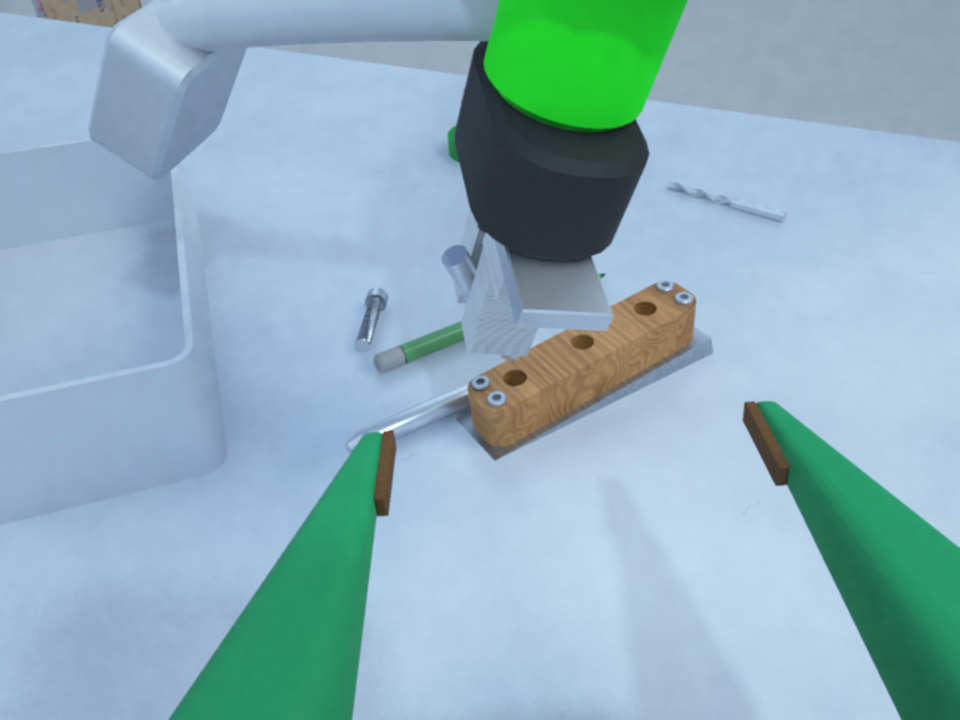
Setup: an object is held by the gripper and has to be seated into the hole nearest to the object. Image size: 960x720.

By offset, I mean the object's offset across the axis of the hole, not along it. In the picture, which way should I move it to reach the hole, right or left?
left

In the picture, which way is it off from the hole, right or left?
right

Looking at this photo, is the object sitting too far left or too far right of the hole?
It's sitting too far right.

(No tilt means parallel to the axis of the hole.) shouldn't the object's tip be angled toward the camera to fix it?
yes

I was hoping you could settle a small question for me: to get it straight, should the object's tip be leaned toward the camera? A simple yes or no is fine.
Yes

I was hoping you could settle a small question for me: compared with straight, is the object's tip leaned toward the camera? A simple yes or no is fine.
No

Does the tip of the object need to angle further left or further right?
Further left

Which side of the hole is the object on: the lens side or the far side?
the lens side
